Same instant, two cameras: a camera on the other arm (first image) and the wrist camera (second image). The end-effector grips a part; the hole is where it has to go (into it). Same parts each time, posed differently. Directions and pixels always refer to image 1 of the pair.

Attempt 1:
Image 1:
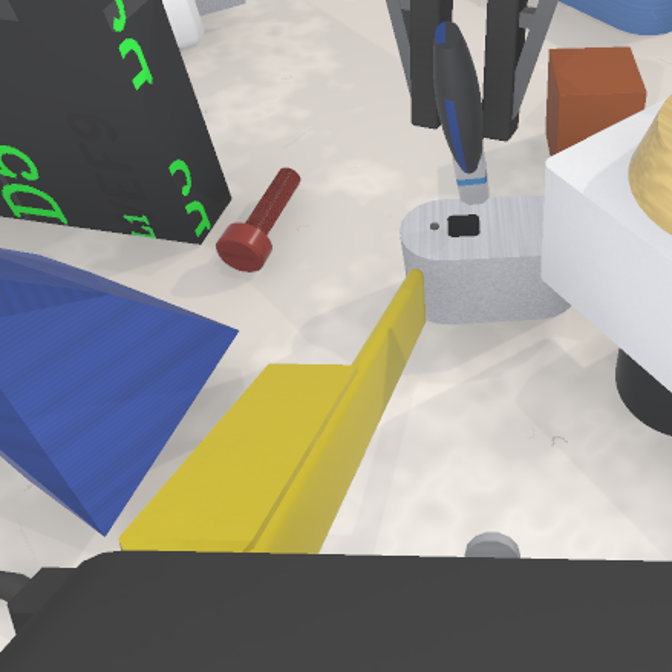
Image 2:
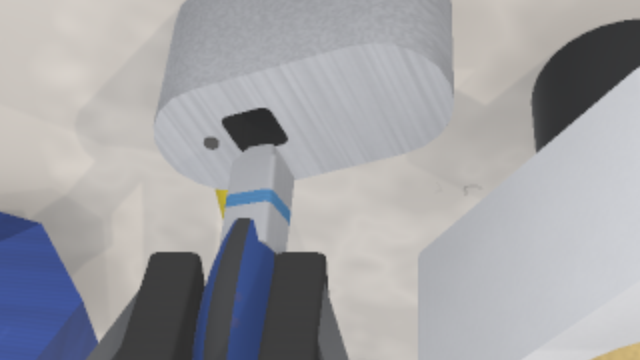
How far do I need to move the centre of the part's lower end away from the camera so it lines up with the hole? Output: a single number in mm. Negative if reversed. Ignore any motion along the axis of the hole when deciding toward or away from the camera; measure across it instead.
-2
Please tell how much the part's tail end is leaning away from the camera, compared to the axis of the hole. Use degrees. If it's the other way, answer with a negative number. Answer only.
-7.6
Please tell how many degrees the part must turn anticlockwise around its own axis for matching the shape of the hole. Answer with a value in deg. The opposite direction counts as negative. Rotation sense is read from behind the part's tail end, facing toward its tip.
0.6
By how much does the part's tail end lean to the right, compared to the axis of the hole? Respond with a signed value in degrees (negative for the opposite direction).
-5.0

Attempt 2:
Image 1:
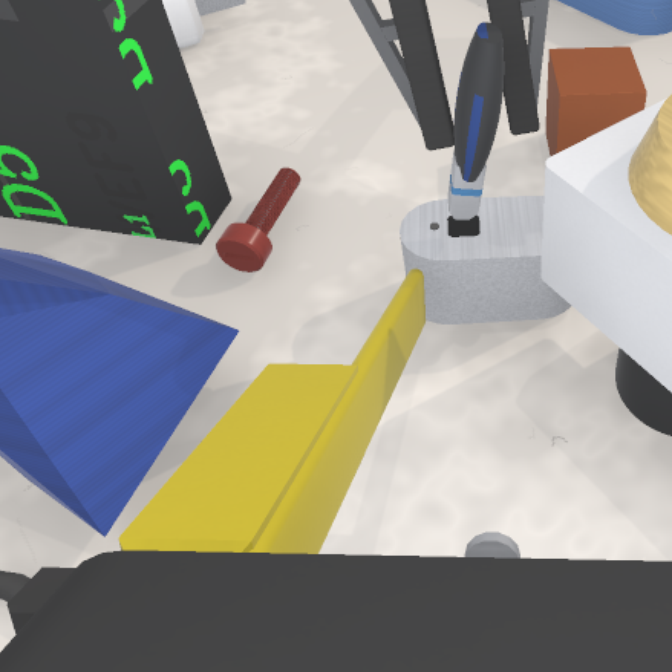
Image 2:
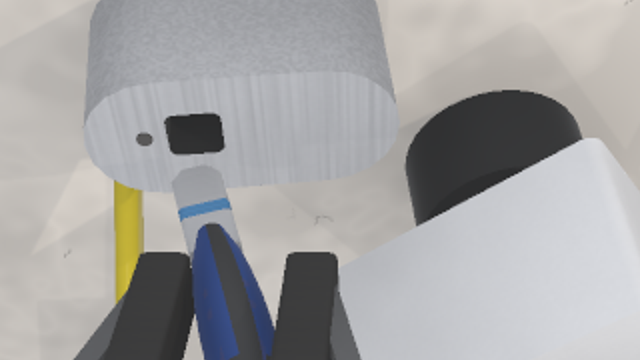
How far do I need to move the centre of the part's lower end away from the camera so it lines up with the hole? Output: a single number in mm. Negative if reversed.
2
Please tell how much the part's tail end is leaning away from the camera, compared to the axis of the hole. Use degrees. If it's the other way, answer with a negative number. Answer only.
0.9
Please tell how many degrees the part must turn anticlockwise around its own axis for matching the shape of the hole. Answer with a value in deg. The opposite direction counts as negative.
-2.3
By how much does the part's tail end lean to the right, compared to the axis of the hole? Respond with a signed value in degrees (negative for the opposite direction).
9.4
